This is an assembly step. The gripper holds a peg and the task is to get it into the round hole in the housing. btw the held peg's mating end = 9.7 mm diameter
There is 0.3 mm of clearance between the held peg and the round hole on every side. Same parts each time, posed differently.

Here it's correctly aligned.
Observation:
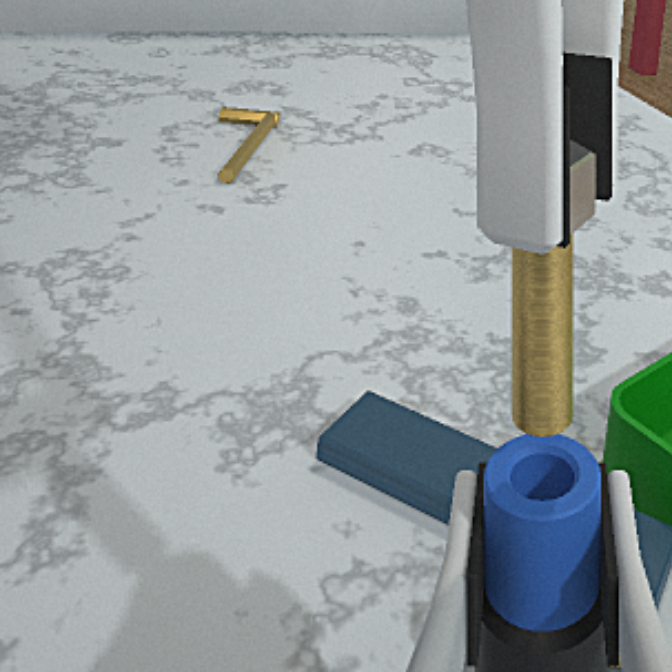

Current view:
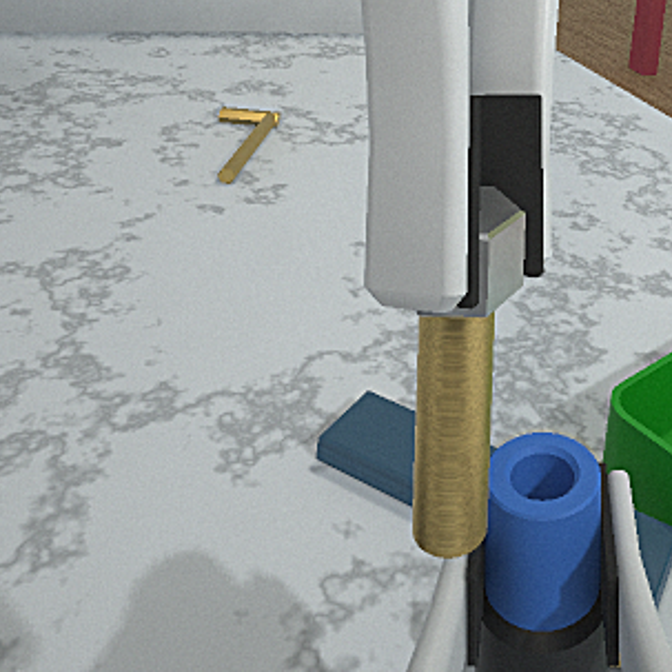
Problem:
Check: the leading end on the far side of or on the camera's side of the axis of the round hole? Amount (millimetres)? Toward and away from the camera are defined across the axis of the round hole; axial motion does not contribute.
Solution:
23.2 mm to the camera's side
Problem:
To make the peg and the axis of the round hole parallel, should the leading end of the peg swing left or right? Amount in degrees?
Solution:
2° right
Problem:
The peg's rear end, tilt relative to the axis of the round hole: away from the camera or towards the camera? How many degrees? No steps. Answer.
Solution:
1° towards
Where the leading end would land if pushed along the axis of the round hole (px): [450, 608]

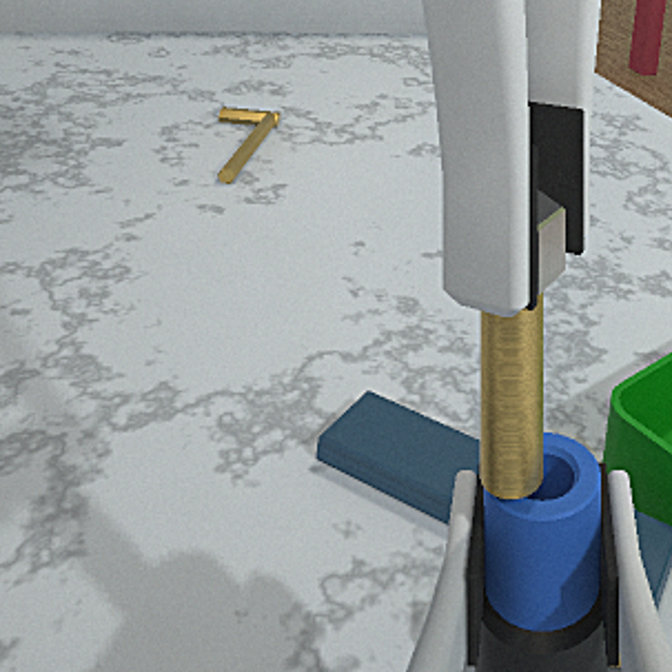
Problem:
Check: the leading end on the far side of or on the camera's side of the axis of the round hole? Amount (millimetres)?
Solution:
2.8 mm to the camera's side
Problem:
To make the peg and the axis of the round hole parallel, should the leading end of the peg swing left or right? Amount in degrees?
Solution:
0°
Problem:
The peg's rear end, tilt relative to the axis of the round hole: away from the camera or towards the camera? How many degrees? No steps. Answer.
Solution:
0°
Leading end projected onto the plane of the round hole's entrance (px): [511, 485]

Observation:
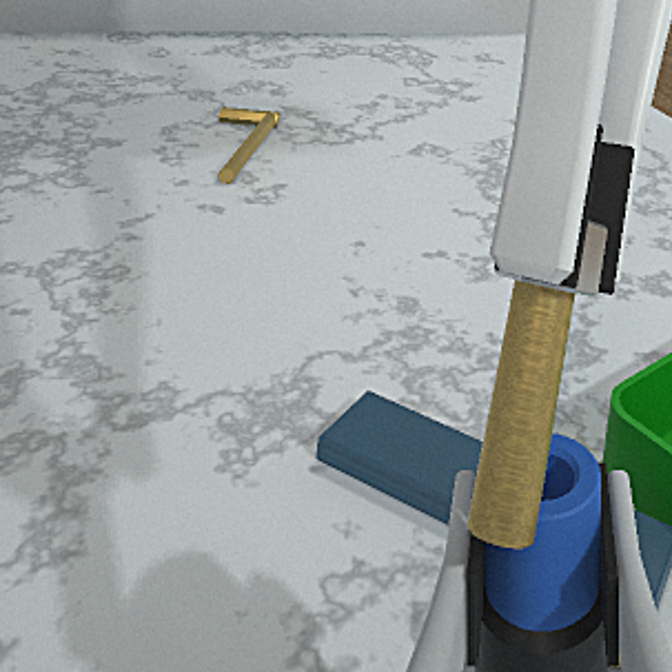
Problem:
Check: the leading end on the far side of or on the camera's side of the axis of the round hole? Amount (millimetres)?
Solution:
15.0 mm to the camera's side
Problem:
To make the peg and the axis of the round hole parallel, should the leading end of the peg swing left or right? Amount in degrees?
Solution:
12° right
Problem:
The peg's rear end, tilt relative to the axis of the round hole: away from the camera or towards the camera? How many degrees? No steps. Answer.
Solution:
27° away
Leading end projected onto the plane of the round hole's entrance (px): [499, 552]

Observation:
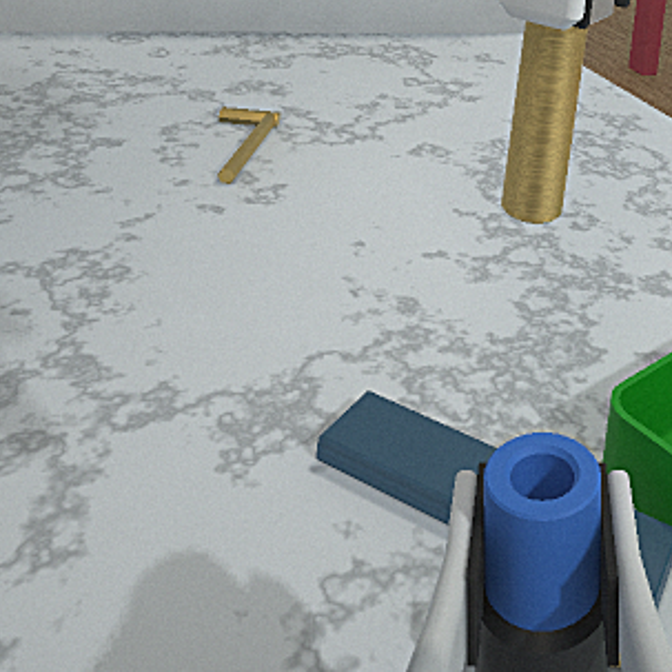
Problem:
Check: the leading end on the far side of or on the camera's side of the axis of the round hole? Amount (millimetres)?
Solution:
0.0 mm
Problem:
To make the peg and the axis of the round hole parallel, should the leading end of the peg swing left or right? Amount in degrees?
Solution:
8° right
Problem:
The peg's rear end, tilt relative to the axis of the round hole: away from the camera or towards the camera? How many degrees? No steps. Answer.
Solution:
3° towards
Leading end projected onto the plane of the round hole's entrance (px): [531, 471]

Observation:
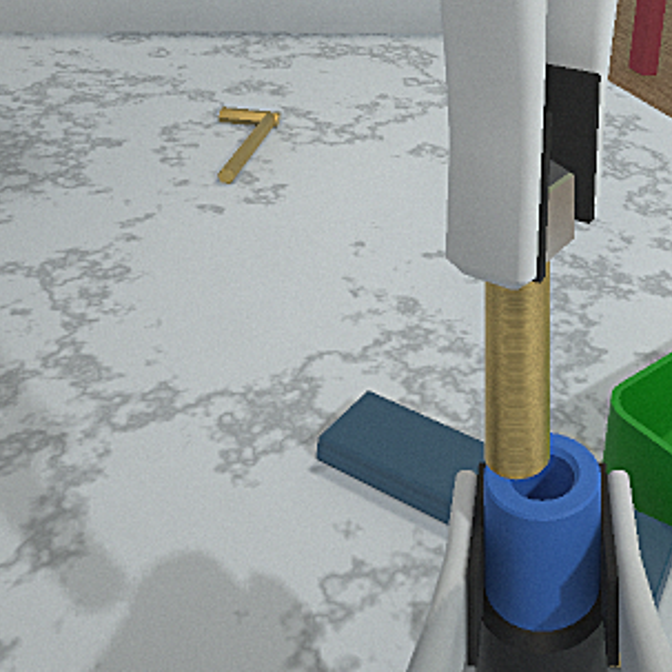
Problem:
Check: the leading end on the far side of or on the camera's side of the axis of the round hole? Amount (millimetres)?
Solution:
8.8 mm to the camera's side
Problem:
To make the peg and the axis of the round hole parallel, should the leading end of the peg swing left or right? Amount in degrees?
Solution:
0°
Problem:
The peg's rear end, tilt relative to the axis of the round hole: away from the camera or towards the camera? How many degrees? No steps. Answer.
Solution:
0°
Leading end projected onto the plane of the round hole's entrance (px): [517, 516]

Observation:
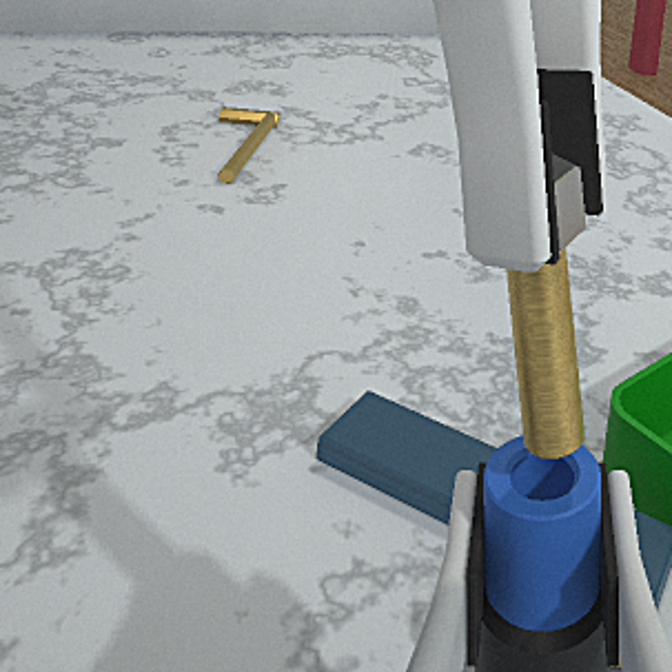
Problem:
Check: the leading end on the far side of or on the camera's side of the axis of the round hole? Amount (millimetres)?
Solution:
1.1 mm to the camera's side
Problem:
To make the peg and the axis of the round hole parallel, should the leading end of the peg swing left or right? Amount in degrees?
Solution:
6° left
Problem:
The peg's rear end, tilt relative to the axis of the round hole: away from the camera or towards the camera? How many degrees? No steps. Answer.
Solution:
1° away
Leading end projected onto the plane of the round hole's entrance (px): [554, 476]
